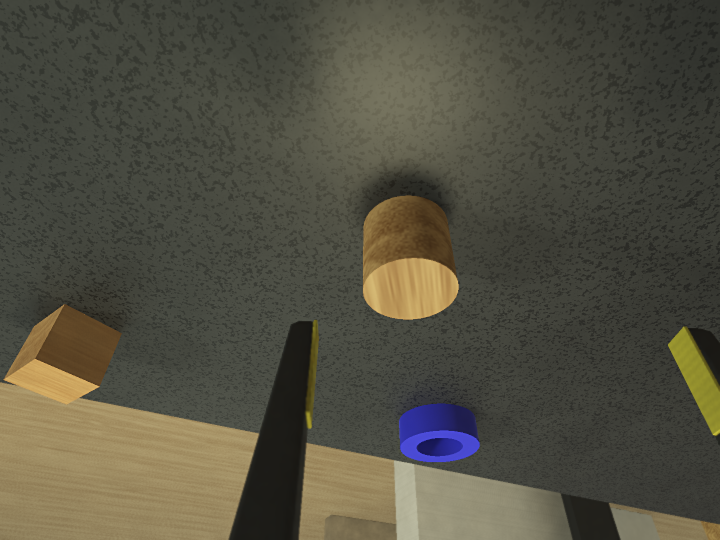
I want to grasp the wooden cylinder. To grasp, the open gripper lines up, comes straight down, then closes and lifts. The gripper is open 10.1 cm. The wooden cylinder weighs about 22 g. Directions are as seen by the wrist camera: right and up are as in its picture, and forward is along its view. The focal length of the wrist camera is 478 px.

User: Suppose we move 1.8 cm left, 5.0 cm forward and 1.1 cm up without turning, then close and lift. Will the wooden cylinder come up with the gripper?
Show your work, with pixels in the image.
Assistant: Open fingertips: (282, 284) and (543, 288)
Their height above the table: 3.2 cm
Way in: clear.
The fingers overlap it by 0.3 cm from their tips.
Width at the pads: 3.5 cm
Once gripped, the pads press on it head-on.
Weight: about 22 g
Center of mass: (407, 258), 0.1 cm horizontally from the middle of where it's gripped
The pads can hold that.
Answer: Yes.

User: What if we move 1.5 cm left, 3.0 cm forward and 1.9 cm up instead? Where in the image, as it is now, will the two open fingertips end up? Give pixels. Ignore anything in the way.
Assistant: (282, 261) and (574, 267)

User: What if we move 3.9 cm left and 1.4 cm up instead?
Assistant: (179, 279) and (537, 285)

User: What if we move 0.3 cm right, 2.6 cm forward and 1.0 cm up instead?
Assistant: (335, 288) and (635, 294)

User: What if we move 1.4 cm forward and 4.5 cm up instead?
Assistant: (322, 180) and (645, 186)
